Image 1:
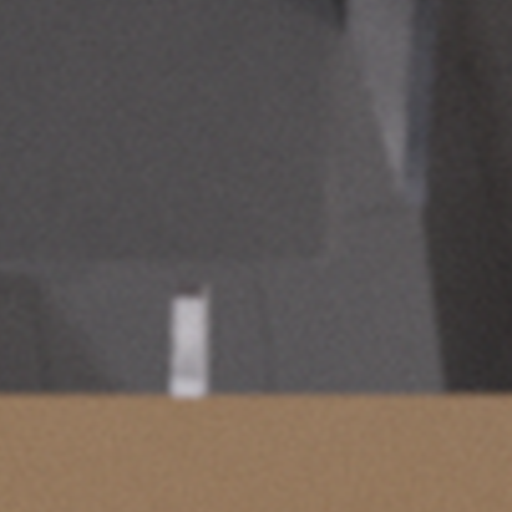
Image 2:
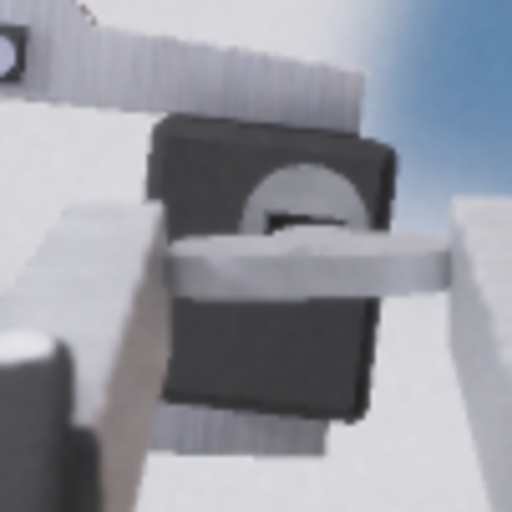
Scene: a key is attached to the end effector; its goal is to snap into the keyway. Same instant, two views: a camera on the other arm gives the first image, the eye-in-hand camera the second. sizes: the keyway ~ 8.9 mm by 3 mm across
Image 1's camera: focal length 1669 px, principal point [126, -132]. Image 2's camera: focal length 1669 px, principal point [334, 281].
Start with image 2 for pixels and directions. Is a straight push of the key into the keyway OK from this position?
Not yet. Turn the key 8 degrees clockwise, as seen from its back end. Then push it straight in.

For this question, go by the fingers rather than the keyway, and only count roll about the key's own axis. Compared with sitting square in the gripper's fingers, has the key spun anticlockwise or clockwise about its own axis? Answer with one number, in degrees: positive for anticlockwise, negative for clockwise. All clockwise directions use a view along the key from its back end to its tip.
0
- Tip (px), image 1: [189, 291]
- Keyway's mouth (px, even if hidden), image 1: [191, 174]
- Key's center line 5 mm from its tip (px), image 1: [189, 342]
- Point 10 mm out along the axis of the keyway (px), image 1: [189, 280]
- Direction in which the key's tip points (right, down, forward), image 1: [0.00, -0.96, -0.26]
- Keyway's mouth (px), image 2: [305, 229]
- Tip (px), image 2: [308, 236]
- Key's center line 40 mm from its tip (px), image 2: [308, 273]
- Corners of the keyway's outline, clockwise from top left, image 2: [266, 211], [346, 220], [343, 247], [263, 238]
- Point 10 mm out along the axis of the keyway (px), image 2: [305, 235]
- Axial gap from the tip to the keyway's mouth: 11 mm
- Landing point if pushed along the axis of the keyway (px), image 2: [307, 229]
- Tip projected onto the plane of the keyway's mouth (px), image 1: [191, 173]
